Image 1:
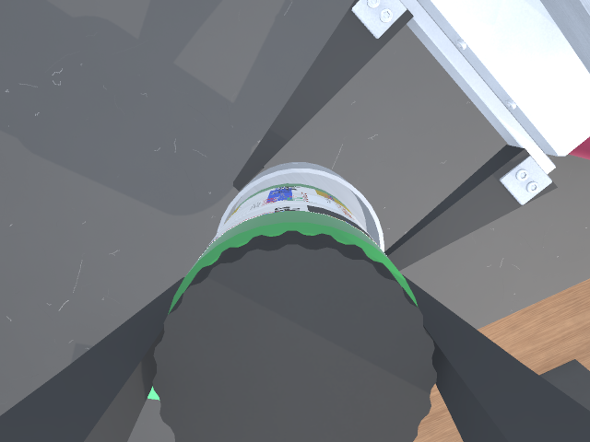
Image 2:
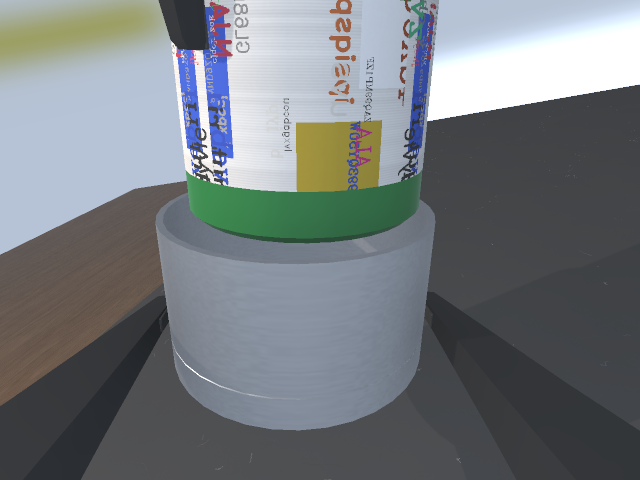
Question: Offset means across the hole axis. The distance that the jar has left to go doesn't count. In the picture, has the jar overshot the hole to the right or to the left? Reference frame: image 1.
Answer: It has overshot to the left.
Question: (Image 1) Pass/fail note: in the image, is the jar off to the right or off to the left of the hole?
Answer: Off to the left
